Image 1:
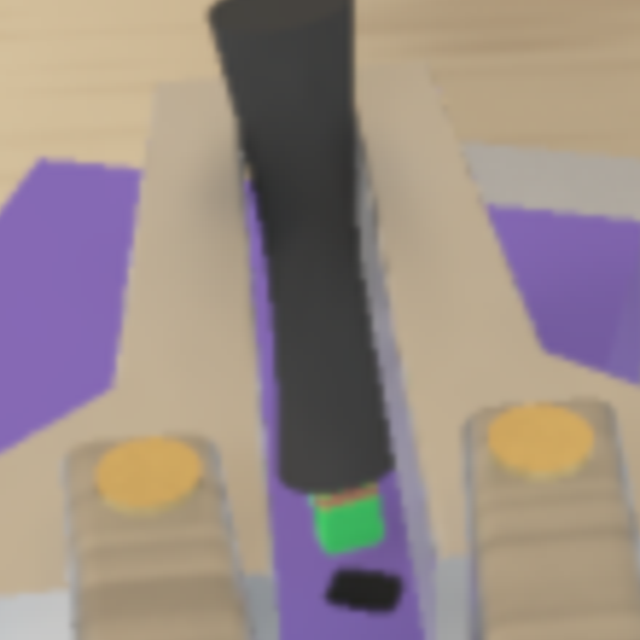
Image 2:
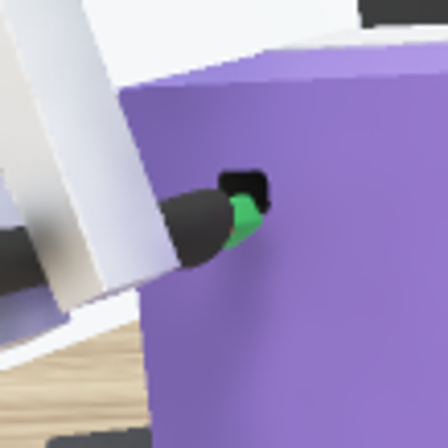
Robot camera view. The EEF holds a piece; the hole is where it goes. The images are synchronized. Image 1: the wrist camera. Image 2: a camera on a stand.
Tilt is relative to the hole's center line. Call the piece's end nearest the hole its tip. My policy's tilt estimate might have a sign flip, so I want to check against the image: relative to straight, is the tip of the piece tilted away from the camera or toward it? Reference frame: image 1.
The tip is tilted away from the camera.
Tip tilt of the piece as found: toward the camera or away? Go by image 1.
As found, the tip is tilted 3.2° away from the camera.
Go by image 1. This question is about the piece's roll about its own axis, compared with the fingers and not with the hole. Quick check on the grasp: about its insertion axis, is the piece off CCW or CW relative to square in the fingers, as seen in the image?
CCW
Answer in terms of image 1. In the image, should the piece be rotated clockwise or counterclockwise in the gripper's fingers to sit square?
clockwise
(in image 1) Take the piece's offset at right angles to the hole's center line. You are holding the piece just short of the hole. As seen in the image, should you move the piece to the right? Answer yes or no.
Yes
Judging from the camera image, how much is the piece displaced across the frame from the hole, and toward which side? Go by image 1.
0.7 mm toward the left
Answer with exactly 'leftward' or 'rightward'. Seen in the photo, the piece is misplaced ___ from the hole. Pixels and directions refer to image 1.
leftward
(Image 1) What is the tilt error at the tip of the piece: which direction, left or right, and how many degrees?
Right, 2.2°
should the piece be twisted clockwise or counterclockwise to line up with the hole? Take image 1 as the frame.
clockwise
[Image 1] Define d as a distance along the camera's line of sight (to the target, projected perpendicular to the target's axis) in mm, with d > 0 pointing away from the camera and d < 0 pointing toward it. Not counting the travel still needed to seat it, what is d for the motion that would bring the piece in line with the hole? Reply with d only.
-2.2
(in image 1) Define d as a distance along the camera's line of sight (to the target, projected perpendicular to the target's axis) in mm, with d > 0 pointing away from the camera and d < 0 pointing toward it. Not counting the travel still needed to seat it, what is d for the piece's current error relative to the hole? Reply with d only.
2.2
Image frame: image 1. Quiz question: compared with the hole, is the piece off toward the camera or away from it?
Away from it
